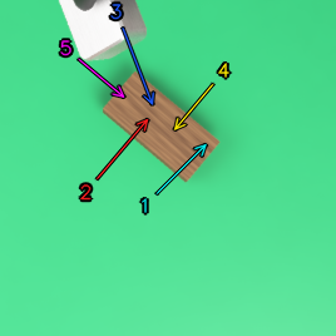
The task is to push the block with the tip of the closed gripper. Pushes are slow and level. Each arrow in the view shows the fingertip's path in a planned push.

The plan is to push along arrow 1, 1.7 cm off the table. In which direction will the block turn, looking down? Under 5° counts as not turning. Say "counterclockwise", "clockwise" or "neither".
counterclockwise
